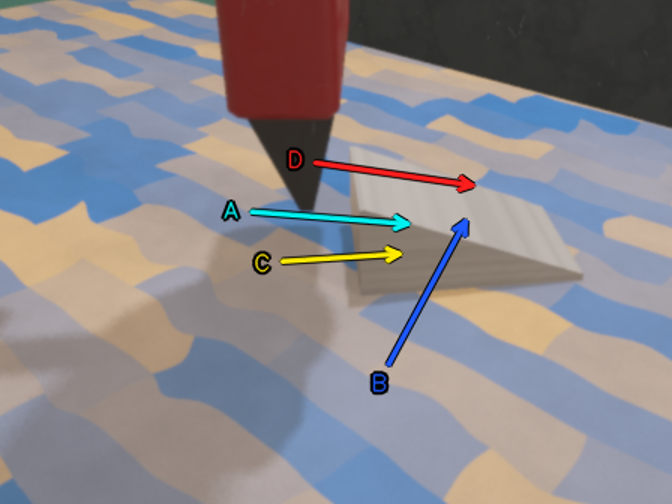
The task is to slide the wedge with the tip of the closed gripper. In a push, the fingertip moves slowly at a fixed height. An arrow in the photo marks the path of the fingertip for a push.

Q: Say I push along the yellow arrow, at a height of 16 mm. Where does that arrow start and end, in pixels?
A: From (282, 261) to (399, 253)

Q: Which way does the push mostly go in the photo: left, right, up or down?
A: right

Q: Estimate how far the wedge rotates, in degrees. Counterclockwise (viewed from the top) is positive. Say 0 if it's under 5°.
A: 8
